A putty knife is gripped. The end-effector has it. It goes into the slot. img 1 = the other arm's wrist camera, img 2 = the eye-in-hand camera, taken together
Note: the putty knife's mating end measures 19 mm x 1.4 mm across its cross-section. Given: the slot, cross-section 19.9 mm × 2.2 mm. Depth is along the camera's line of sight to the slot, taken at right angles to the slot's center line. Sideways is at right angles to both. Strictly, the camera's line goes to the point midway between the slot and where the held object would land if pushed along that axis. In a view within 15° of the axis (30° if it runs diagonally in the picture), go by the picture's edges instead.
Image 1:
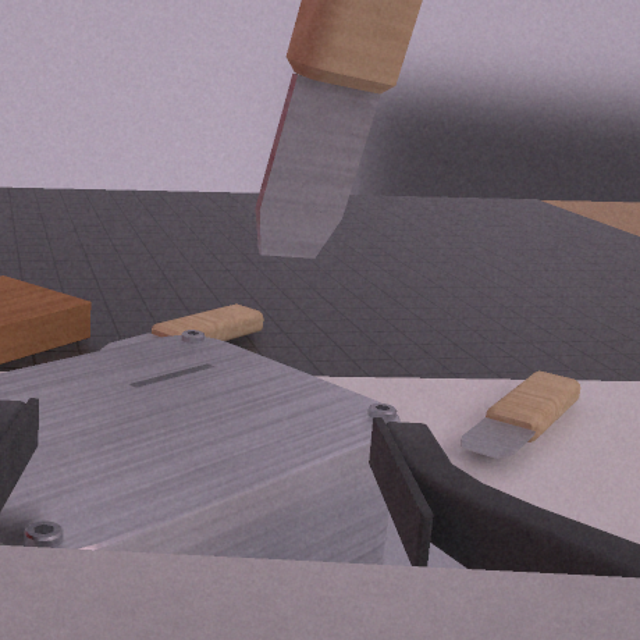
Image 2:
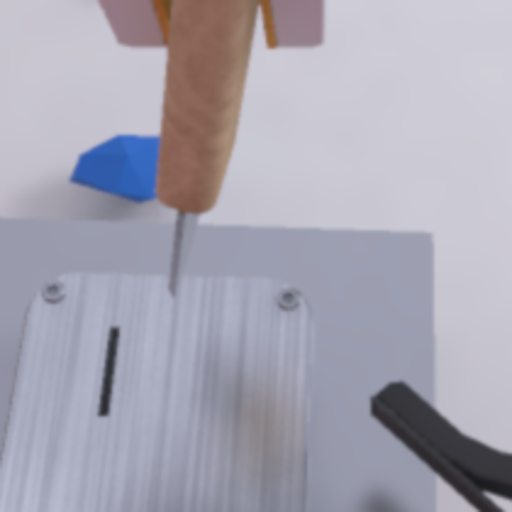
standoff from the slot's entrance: 25.6 mm
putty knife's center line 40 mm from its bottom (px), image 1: (354, 29)
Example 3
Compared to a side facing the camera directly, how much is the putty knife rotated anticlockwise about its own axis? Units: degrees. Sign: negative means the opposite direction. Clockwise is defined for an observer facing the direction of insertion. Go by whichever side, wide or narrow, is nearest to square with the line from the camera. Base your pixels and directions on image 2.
-8
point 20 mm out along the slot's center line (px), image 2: (91, 331)
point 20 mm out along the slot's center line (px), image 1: (177, 273)
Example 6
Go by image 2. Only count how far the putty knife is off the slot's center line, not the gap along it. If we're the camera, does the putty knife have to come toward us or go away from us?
toward us
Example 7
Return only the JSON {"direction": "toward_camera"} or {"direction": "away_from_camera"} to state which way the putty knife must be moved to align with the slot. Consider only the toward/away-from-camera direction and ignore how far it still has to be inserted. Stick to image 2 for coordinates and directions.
{"direction": "toward_camera"}
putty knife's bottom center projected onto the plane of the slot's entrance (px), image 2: (195, 326)
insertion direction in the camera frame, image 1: [-0.07, 0.95, 0.31]
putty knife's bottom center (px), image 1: (287, 256)
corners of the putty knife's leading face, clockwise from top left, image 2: (188, 244), (192, 245), (175, 298), (171, 297)
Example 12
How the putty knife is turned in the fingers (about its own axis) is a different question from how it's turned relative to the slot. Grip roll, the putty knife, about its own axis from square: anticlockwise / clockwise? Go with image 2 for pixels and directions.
clockwise
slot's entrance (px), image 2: (109, 370)
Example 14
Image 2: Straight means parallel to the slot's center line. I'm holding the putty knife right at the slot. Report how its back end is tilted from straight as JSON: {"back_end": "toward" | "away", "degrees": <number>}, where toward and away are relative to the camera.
{"back_end": "away", "degrees": 2}
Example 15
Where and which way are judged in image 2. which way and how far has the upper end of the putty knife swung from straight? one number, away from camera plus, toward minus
+2°
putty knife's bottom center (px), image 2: (182, 271)
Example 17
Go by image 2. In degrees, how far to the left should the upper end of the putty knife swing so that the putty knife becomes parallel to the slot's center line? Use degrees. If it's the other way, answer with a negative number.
11
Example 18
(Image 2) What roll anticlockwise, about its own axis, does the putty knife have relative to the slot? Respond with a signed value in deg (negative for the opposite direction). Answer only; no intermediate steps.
-9
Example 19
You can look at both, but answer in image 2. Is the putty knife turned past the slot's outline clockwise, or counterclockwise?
clockwise
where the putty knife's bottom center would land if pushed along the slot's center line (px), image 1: (276, 390)
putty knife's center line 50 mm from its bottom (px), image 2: (205, 96)
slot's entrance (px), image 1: (173, 375)
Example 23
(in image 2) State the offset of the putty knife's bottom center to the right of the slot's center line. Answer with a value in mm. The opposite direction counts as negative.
19.8
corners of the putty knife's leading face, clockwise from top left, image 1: (258, 253), (312, 257), (314, 258), (261, 255)
